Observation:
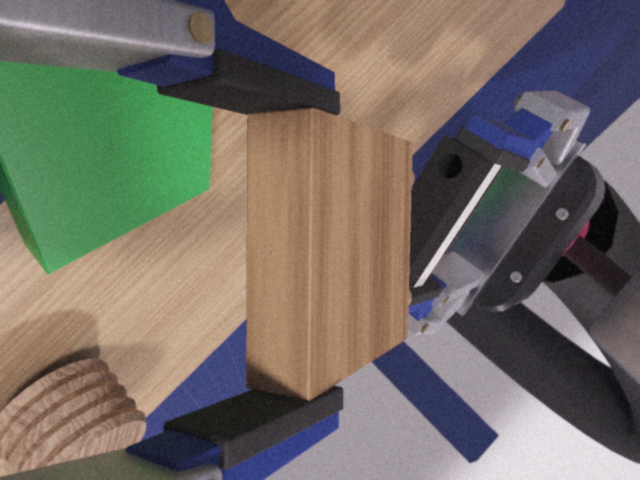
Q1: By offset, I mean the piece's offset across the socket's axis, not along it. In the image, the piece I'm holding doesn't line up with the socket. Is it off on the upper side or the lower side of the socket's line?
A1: lower

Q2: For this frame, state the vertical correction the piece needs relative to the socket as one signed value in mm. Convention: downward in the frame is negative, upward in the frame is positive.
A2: +6.5 mm

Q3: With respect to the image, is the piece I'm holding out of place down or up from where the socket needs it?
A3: down

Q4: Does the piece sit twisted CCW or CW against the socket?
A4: It sits twisted 32° CCW.

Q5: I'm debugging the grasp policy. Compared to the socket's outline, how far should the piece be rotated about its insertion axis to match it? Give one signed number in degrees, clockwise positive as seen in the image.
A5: 32°

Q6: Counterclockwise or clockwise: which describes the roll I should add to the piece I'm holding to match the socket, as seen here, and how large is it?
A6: Clockwise, 32°.

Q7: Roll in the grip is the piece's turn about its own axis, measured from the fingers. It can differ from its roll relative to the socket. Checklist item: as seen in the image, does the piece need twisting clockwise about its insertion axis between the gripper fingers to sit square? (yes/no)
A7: No

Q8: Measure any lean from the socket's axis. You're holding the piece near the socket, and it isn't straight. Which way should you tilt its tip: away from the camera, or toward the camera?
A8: toward

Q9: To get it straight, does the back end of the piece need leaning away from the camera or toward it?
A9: Away from the camera

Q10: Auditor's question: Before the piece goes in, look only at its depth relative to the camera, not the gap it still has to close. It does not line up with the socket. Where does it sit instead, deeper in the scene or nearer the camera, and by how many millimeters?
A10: Deeper in the scene, 4.4 mm
